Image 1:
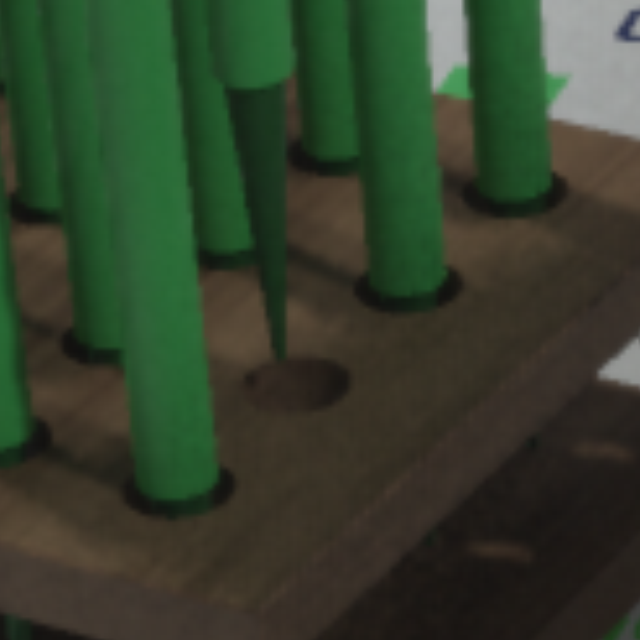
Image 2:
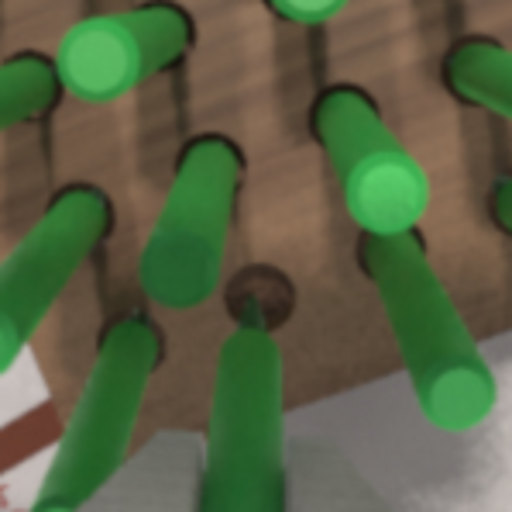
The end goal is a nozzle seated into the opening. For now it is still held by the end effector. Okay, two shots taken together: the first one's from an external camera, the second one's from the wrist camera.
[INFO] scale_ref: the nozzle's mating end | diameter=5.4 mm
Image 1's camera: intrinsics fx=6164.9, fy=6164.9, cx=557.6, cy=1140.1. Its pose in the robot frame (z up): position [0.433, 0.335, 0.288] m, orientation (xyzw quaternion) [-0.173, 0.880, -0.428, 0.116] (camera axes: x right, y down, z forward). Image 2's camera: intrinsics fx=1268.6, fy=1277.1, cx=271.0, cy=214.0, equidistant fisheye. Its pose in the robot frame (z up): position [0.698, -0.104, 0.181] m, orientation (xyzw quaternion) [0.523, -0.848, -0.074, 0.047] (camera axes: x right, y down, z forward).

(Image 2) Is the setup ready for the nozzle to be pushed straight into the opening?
Yes. It's lined up and straight, so guide it straight in.
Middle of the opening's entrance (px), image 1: (296, 385)
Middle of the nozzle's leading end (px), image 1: (279, 357)
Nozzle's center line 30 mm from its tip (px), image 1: (251, 53)
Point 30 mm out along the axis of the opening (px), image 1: (267, 82)
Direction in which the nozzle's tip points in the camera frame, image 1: [0.05, 0.79, 0.61]
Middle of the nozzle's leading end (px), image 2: (252, 297)
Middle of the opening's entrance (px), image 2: (260, 298)
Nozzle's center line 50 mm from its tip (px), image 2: (246, 422)
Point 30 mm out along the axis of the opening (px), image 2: (258, 360)
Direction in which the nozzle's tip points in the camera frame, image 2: [0.00, -0.18, 0.98]
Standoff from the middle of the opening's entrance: 2.9 mm
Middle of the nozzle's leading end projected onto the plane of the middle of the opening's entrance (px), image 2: (253, 292)
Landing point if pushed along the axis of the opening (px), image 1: (282, 385)
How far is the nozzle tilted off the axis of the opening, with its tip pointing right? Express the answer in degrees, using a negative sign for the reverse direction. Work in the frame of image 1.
0
